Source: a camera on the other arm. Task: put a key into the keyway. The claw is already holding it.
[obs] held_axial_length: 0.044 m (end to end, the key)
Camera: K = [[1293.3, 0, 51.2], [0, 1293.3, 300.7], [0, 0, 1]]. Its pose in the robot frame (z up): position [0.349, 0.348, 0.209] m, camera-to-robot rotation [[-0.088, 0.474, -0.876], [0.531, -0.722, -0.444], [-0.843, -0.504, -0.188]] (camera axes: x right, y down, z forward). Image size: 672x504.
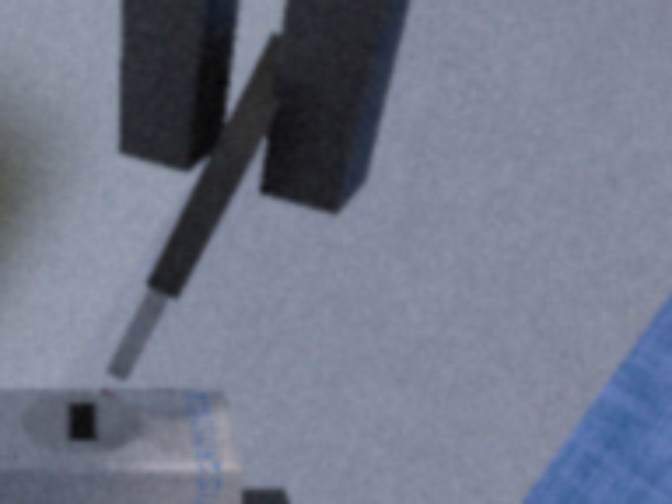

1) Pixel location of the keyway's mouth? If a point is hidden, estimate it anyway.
x=82, y=421

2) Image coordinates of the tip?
x=118, y=370

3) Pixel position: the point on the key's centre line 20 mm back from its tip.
x=180, y=251

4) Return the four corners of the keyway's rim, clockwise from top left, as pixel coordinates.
x=68, y=402, x=95, y=402, x=97, y=442, x=68, y=441

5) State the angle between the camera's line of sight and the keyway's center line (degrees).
61

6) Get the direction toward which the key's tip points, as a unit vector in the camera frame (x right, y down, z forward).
[-0.31, 0.69, 0.65]

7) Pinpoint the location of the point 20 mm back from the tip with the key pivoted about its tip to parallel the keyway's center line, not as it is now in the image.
x=121, y=214

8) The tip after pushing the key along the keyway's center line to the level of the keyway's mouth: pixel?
x=117, y=403

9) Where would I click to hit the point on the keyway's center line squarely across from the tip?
x=82, y=387

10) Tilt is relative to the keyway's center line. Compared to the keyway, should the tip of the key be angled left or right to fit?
Right.

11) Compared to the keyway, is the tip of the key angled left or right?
Left.

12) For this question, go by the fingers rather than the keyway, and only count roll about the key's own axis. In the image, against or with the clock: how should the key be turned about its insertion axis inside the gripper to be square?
with the clock

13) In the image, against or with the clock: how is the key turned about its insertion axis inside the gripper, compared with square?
against the clock

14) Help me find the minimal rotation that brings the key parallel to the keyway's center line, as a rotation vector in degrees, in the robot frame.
[20, -8, 15]

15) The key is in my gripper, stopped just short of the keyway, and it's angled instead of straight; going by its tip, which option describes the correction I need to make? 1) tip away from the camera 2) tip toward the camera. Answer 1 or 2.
2

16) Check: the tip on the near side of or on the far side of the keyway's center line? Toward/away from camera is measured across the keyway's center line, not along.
Far side

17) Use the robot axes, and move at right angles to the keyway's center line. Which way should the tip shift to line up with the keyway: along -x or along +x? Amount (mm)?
5 mm +x

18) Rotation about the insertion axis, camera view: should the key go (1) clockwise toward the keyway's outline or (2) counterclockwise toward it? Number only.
2

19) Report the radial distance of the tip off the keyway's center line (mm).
6
